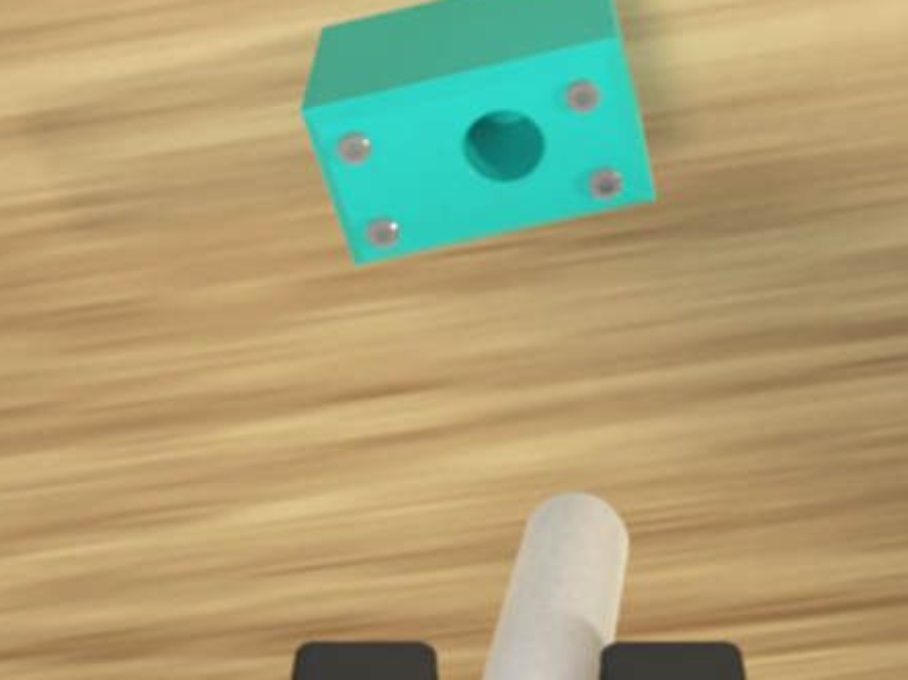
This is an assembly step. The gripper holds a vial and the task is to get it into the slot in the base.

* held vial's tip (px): [577, 534]
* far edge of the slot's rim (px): [505, 183]
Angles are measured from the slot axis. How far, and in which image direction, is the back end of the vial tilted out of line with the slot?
9.3° to the left
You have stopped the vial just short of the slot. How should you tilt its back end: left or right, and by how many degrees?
Right, 9.3°
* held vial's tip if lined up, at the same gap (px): [504, 529]
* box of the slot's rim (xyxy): [463, 112, 543, 183]
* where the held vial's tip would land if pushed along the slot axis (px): [553, 152]
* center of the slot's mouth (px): [503, 148]
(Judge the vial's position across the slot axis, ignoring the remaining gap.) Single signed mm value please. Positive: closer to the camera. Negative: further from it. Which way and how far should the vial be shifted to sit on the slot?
0.8
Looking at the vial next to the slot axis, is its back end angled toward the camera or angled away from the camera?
toward
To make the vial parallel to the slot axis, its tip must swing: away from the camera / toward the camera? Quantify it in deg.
11.7 degrees toward
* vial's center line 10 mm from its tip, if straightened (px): [583, 625]
